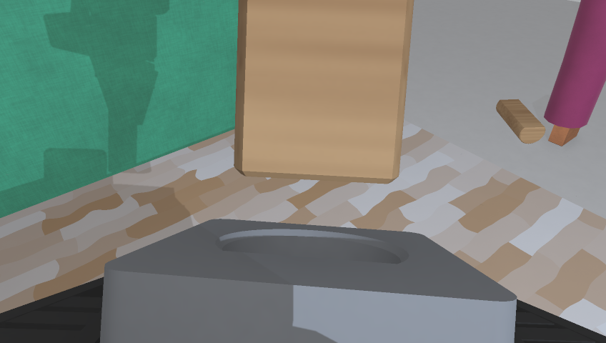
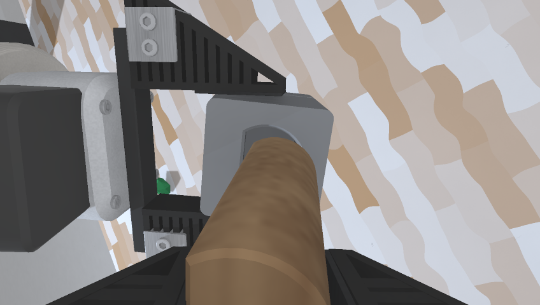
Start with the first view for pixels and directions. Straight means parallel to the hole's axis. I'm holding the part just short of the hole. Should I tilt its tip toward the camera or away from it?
Toward the camera.
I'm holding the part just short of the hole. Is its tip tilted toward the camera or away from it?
Away from the camera.
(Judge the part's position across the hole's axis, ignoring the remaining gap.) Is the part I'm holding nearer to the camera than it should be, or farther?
It's farther than it should be.
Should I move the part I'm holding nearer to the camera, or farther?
I should move it nearer.
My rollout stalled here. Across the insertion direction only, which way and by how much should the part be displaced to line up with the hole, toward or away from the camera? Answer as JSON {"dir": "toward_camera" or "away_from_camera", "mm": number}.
{"dir": "toward_camera", "mm": 3.0}
